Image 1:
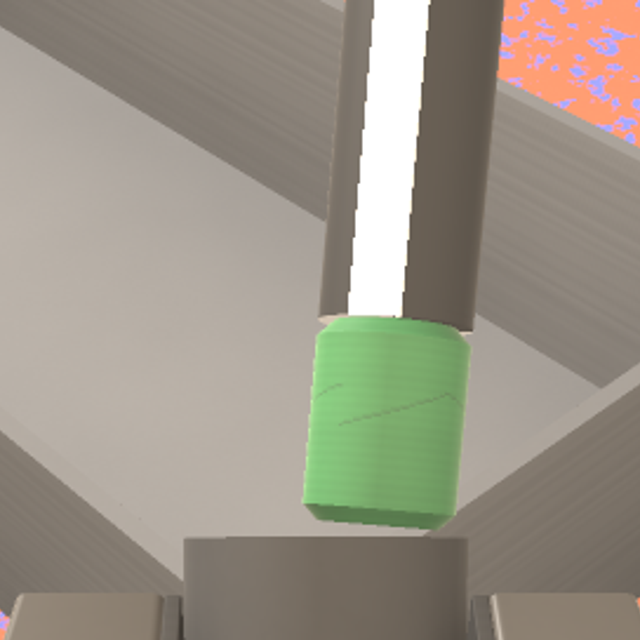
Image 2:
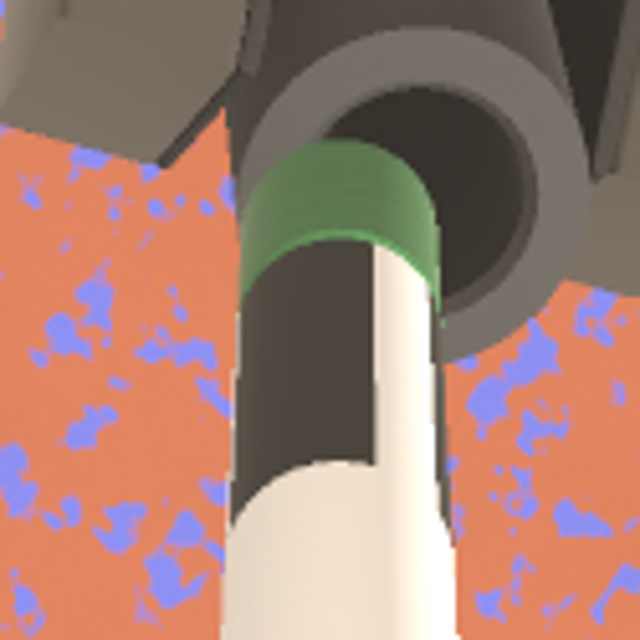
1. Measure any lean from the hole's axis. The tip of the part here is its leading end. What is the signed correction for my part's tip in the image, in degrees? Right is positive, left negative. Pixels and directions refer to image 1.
5°

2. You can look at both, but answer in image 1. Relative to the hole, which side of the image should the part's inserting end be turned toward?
Right

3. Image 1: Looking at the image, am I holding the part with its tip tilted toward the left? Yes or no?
Yes

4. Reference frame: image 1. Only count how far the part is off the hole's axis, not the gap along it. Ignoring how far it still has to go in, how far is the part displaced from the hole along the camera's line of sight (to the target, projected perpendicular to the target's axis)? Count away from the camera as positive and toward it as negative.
+2.0 mm

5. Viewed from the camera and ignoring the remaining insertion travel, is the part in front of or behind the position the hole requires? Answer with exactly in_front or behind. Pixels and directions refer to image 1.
behind

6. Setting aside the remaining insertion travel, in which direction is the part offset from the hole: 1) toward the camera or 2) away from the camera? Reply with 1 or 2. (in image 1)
2

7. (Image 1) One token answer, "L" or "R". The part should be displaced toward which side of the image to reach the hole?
L

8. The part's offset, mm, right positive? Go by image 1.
3.3 mm

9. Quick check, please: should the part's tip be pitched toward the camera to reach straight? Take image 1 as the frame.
Yes
